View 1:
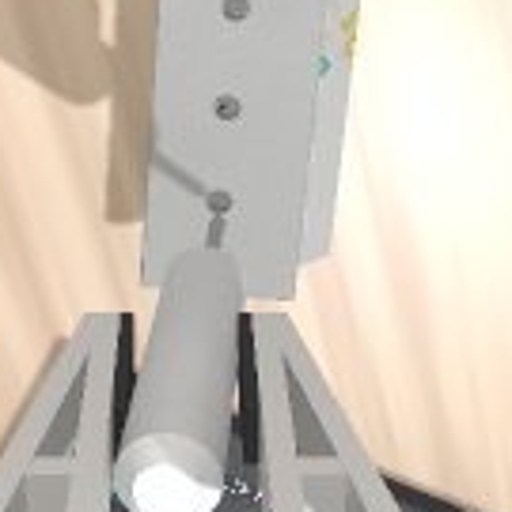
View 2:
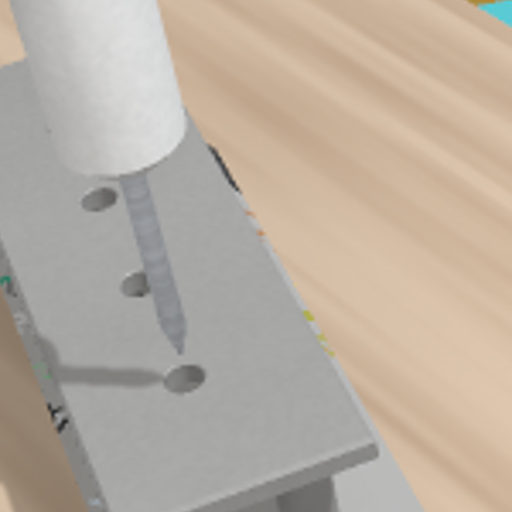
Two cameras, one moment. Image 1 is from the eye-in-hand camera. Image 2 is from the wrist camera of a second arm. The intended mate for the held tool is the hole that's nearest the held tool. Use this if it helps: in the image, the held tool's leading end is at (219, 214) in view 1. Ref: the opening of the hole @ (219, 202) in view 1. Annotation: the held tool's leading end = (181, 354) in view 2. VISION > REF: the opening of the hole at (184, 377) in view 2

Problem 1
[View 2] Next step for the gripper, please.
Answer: It's lined up and straight, so push it straight in.
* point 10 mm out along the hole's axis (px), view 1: (213, 231)
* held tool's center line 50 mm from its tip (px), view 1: (182, 406)
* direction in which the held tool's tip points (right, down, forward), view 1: [0.09, -0.37, 0.92]
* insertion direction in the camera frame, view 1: [0.09, -0.38, 0.92]
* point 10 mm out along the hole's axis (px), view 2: (159, 285)
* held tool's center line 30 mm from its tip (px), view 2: (94, 41)
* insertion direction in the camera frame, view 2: [0.16, 0.71, 0.69]
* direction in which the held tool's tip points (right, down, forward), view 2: [0.17, 0.71, 0.69]
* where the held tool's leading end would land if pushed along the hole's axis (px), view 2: (188, 380)
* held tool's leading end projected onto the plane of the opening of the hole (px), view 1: (220, 205)
